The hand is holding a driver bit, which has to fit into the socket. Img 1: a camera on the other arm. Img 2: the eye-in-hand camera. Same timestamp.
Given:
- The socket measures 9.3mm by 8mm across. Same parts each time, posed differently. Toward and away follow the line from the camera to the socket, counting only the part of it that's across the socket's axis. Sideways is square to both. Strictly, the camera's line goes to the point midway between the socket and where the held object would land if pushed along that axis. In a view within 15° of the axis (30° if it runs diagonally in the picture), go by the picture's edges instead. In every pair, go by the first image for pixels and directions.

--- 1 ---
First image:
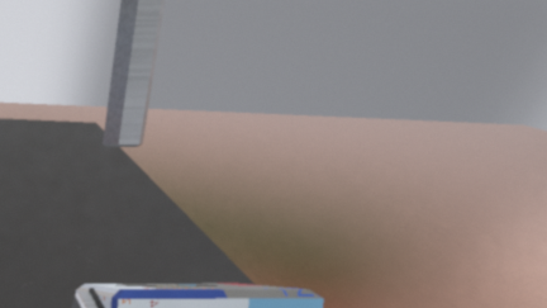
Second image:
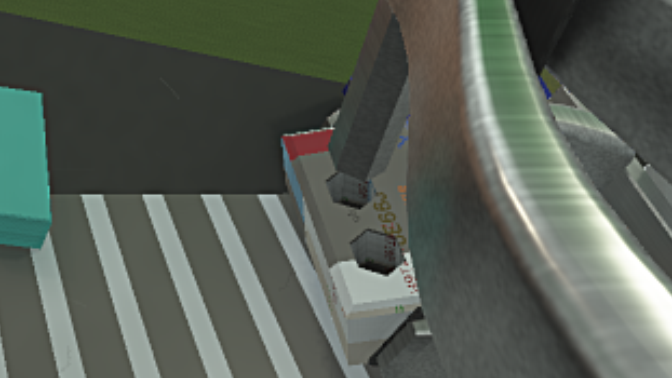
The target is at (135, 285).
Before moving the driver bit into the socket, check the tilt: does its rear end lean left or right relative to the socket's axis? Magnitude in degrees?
right, 5°
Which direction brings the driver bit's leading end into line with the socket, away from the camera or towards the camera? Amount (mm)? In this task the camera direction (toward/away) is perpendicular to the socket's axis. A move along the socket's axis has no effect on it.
towards, 3.0 mm
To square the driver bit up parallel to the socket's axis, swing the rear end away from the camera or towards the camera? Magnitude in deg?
away, 13°
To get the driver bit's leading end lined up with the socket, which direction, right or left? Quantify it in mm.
right, 4.1 mm
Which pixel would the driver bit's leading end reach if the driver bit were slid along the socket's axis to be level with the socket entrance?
(115, 284)

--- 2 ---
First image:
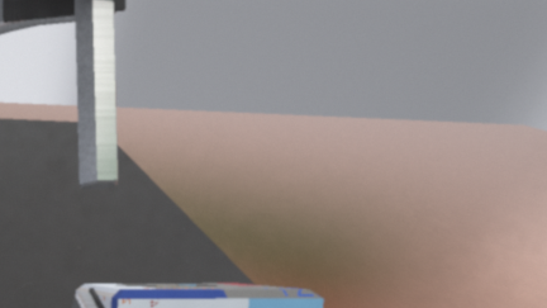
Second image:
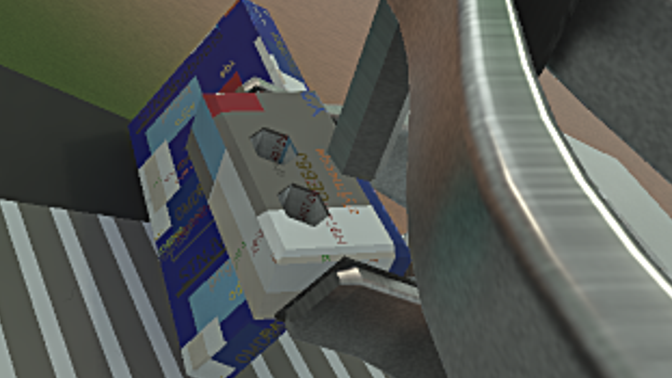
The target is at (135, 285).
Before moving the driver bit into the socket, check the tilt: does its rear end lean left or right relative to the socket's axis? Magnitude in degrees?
left, 4°
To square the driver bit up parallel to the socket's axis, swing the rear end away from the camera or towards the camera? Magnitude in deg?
towards, 4°
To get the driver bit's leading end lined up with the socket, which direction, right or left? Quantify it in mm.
right, 8.4 mm
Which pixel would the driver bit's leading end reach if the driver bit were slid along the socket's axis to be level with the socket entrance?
(94, 285)

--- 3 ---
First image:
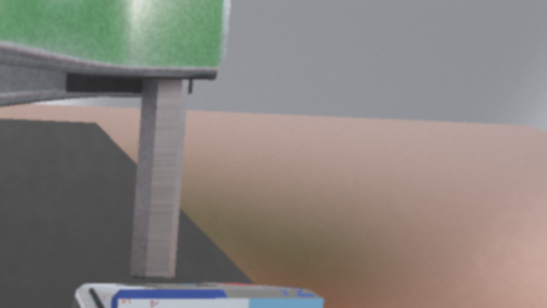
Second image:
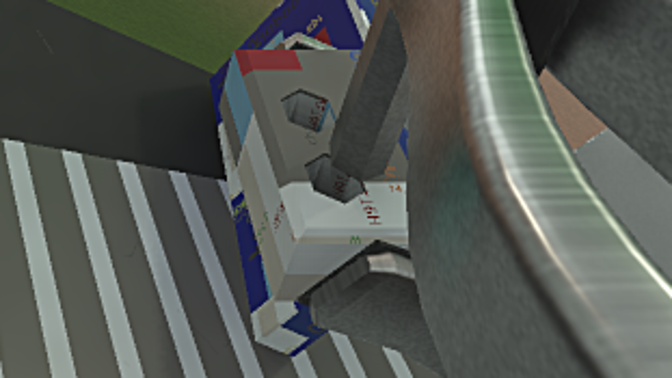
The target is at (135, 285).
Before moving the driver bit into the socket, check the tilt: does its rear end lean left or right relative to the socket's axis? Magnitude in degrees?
right, 1°
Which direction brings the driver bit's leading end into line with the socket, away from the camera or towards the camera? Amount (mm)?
away, 2.3 mm
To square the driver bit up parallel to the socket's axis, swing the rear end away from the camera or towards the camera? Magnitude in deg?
towards, 1°
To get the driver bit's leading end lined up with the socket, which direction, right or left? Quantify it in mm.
left, 3.1 mm
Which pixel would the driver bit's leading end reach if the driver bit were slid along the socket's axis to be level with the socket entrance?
(151, 286)

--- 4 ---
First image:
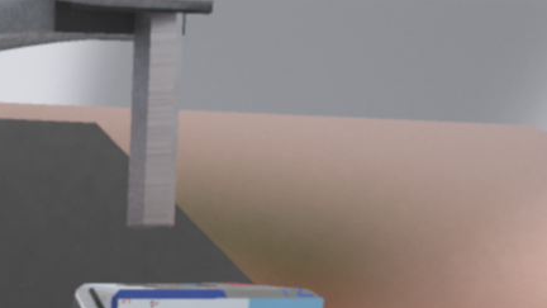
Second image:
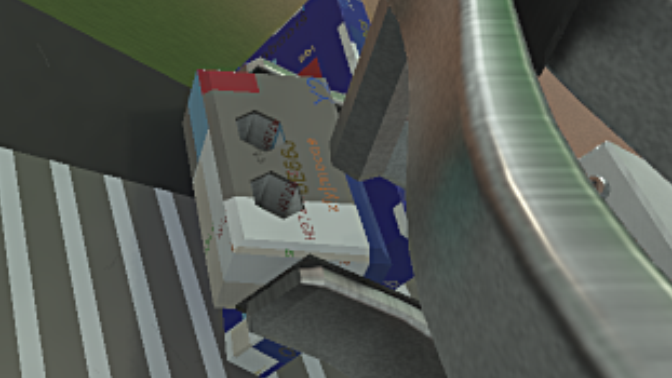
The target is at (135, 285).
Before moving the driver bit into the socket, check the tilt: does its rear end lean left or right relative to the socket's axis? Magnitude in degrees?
left, 1°
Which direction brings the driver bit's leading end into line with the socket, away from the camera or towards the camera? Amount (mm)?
away, 8.7 mm
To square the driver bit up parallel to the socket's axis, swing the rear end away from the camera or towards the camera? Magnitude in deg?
towards, 2°
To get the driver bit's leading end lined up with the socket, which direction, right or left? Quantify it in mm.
left, 2.1 mm
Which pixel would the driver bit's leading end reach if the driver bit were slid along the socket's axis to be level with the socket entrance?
(146, 287)

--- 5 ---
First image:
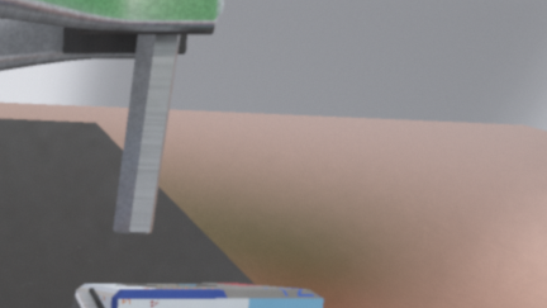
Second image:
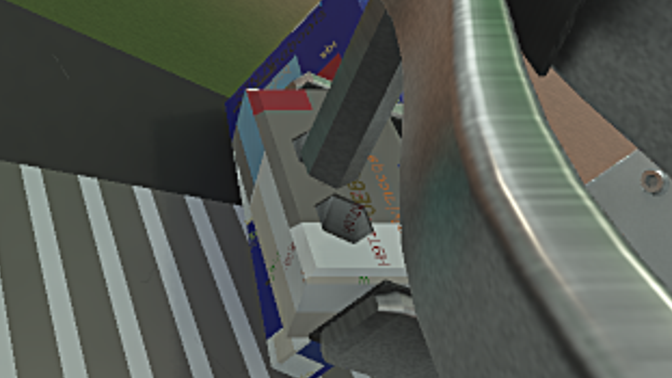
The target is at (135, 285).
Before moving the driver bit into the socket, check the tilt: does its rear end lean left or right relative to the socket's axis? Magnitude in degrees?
right, 4°
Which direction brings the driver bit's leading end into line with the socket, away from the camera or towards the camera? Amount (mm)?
towards, 4.9 mm
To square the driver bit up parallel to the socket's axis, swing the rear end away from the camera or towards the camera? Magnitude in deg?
away, 5°
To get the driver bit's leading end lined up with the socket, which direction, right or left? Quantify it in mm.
right, 1.3 mm
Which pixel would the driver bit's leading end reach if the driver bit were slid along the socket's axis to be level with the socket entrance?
(129, 284)

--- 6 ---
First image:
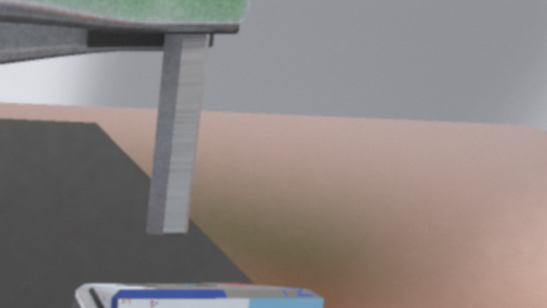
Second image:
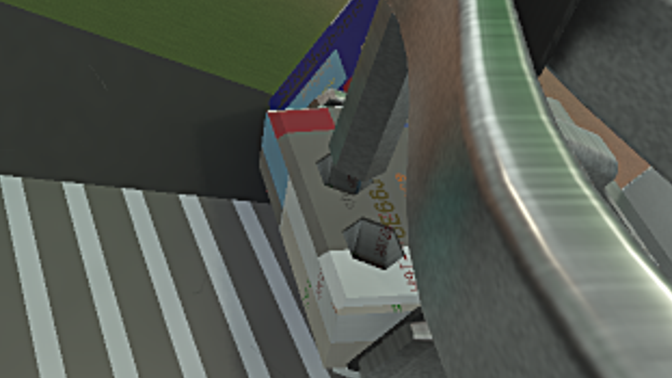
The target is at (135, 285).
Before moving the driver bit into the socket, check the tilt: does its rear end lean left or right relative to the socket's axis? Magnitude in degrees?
right, 2°
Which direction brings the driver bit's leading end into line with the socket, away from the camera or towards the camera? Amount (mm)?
towards, 4.7 mm
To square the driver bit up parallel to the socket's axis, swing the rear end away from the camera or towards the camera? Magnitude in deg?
away, 5°
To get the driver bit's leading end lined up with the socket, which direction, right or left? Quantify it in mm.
left, 5.5 mm
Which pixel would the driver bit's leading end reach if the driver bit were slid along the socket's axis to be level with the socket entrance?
(163, 284)
